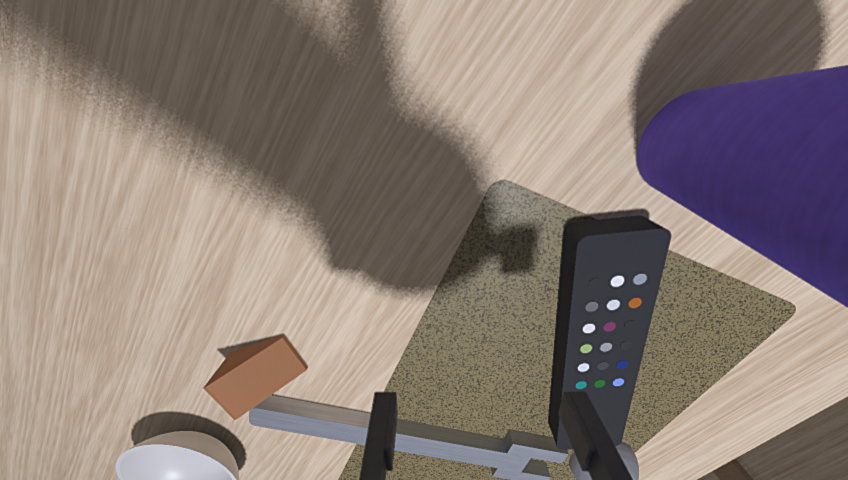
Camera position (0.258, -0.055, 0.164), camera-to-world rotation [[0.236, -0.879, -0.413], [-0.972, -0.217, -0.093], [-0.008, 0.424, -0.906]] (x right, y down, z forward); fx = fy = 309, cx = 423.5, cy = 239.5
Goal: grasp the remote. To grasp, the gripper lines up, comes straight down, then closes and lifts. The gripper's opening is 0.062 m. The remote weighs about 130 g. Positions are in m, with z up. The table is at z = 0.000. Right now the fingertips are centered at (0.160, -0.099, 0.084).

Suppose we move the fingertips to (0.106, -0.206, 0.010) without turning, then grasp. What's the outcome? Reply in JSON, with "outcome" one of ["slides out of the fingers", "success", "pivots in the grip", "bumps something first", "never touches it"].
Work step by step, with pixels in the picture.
Open fingertips: (540, 383) and (628, 383)
Their height above the table: 0.010 m
Way in: clear.
The fingers overlap it by 0.009 m from their tips.
Width at the pads: 0.048 m
Once gripped, the pads press on it about 5° from head-on.
Weight: about 130 g
Center of mass: (595, 349), 0.032 m horizontally from the middle of where it's gripped
The pads can hold that.
Answer: {"outcome": "success"}

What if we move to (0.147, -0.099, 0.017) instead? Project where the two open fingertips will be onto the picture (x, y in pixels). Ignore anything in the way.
(402, 316) and (506, 315)

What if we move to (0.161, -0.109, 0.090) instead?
(423, 420) and (594, 420)

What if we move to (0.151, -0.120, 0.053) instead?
(441, 364) and (568, 364)

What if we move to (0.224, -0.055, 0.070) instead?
(304, 210) and (497, 209)

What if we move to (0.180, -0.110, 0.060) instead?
(435, 326) and (580, 325)

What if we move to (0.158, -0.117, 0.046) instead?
(437, 342) and (561, 342)

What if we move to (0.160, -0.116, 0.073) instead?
(438, 385) and (587, 385)
